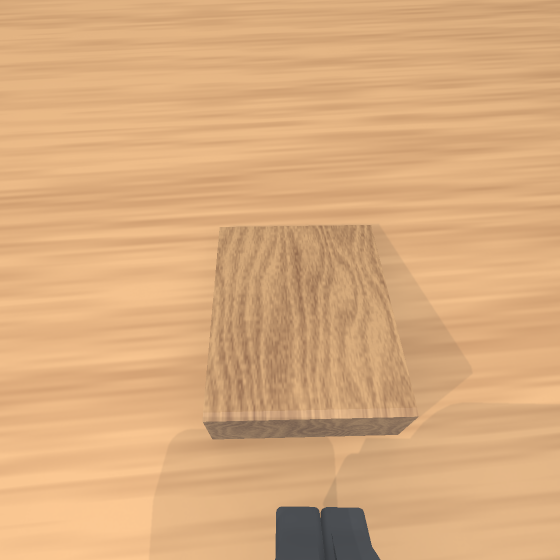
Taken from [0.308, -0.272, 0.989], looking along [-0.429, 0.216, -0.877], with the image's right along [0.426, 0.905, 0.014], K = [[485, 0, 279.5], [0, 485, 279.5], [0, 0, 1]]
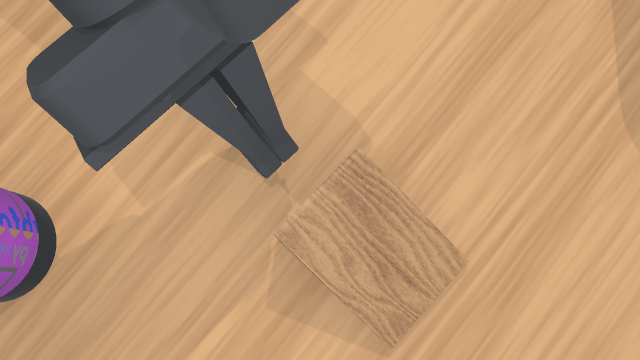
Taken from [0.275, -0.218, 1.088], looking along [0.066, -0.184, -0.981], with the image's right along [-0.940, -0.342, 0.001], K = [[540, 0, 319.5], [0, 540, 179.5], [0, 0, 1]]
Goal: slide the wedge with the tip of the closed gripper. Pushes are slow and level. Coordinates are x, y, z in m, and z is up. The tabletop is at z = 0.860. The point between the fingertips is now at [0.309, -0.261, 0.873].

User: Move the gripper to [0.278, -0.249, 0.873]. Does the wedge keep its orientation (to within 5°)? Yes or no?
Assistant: Yes

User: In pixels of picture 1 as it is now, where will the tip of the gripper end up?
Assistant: [305, 376]
